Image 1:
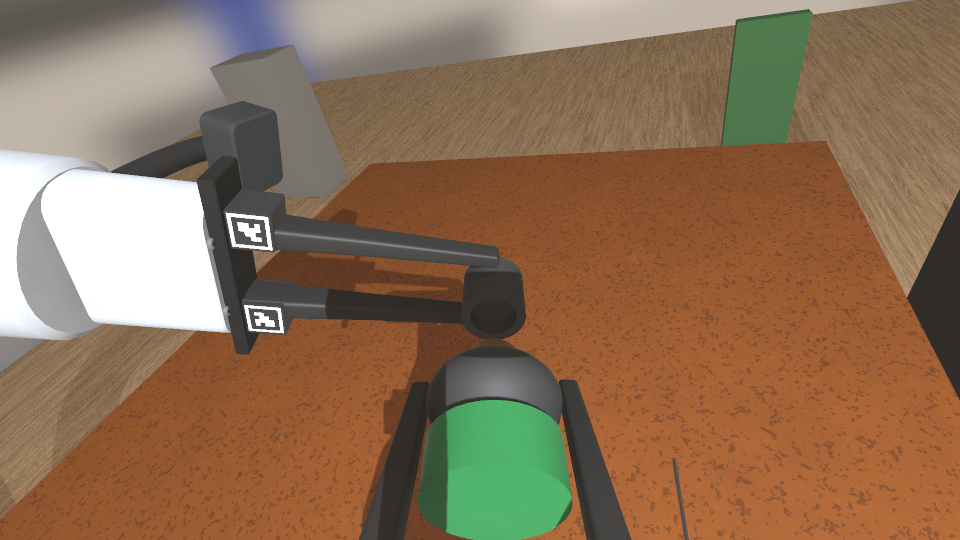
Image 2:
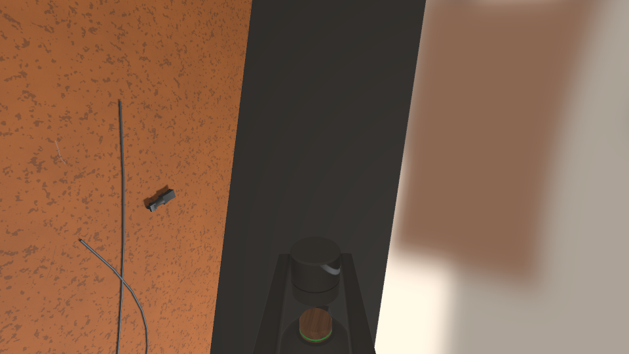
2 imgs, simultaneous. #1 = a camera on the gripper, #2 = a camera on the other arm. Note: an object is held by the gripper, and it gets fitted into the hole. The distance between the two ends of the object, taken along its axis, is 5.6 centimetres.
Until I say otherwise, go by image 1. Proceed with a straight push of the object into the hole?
Yes. It's lined up and straight, so push it straight in.
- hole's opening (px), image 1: [493, 316]
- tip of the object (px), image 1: [493, 355]
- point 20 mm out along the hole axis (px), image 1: [493, 352]
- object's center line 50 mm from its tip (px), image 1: [494, 484]
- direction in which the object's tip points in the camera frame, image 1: [0.02, -0.59, 0.81]
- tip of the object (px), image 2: [315, 319]
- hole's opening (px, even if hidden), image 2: [315, 288]
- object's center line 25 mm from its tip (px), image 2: [315, 351]
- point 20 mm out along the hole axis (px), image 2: [315, 317]
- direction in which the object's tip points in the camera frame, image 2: [-0.01, -0.94, -0.33]
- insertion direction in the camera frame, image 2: [-0.01, -0.94, -0.33]
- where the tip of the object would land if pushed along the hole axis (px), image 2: [315, 288]
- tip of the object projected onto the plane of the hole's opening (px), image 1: [493, 316]
